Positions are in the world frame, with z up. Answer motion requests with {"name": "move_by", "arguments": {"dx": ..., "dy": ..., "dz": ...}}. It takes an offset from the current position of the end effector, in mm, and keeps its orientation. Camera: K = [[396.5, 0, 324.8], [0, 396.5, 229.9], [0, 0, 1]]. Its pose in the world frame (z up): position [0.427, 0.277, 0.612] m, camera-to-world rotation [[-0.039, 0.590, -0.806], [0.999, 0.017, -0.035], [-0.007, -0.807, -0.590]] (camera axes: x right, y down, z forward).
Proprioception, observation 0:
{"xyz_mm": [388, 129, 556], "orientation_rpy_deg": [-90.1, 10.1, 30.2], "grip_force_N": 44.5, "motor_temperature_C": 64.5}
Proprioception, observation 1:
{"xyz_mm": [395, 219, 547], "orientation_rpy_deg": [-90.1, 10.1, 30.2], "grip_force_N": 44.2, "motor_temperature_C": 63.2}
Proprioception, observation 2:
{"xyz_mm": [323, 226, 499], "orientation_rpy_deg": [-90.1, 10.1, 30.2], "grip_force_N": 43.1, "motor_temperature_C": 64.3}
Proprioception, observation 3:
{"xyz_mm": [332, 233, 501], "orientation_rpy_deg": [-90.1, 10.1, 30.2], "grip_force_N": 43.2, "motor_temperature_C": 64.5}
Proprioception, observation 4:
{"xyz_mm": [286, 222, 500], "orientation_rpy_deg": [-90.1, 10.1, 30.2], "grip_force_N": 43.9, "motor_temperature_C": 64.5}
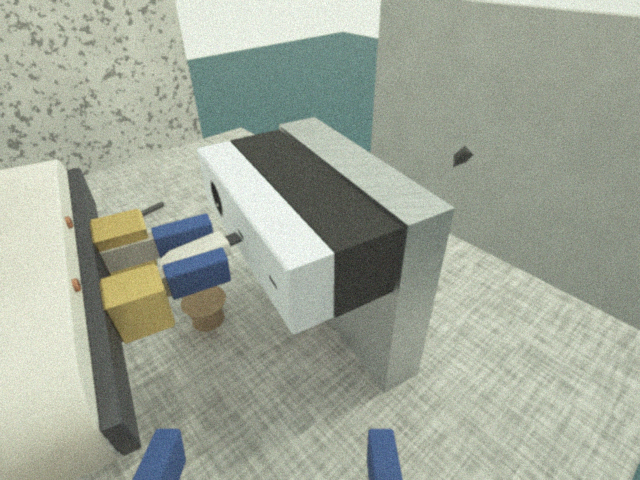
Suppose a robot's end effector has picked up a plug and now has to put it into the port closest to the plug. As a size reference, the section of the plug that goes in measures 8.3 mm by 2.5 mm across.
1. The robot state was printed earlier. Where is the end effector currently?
[286, 222, 500]
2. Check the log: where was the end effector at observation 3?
[332, 233, 501]
